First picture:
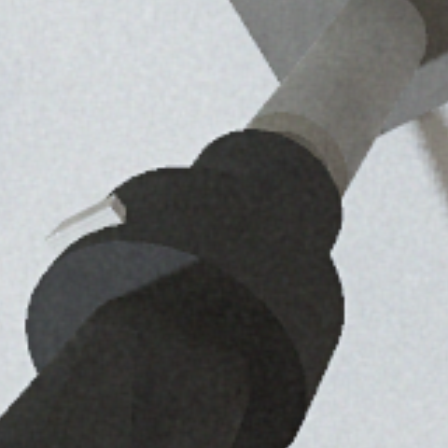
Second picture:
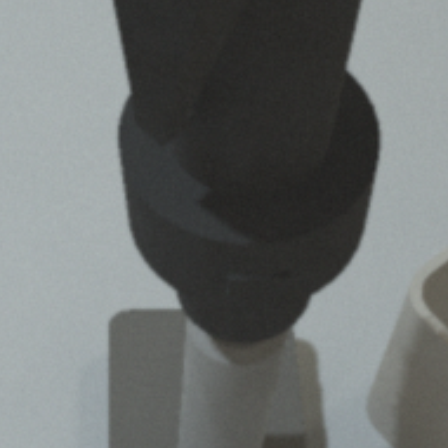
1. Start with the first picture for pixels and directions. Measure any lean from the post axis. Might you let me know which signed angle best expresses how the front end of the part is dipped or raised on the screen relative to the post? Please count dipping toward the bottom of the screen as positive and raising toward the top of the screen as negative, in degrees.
-5°
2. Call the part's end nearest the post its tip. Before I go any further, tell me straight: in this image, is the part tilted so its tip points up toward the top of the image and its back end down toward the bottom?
Yes
